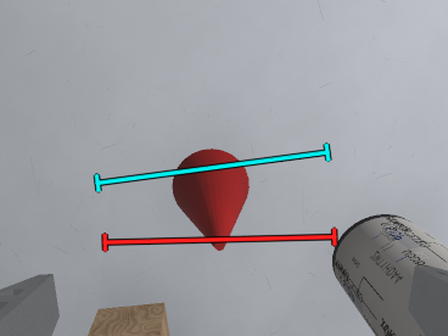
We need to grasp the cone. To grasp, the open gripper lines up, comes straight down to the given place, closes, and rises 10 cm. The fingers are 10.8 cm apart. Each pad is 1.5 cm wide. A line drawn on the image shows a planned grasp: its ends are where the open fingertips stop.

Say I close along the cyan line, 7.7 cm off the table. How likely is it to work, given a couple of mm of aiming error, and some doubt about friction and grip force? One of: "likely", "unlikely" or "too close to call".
unlikely
